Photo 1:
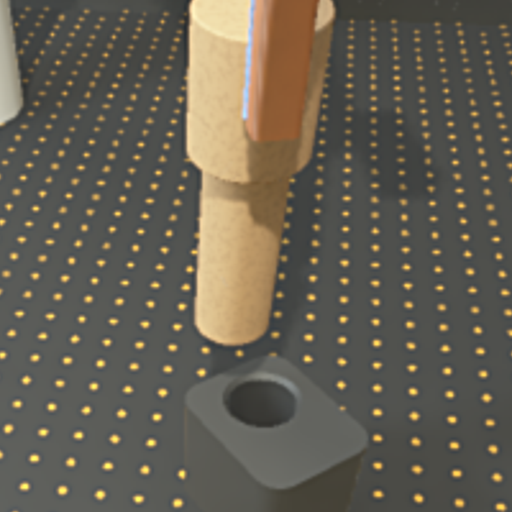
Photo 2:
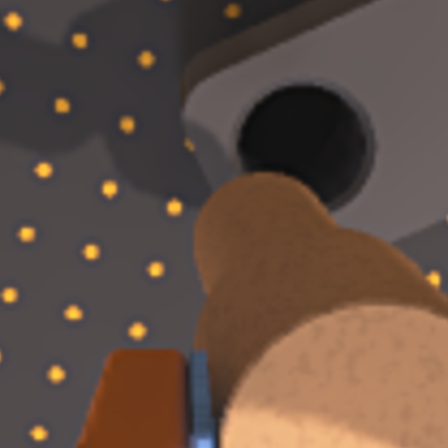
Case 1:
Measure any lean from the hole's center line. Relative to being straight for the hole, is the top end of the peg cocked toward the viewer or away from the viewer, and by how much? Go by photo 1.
Toward the viewer, 3°

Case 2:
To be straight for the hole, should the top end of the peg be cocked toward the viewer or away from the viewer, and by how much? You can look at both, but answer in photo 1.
Away from the viewer, 3°

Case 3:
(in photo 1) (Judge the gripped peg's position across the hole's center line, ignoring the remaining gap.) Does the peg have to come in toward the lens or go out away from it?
in

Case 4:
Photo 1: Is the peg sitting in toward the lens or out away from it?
out

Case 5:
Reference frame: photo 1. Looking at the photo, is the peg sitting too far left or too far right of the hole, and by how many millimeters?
Too far left, 13 mm
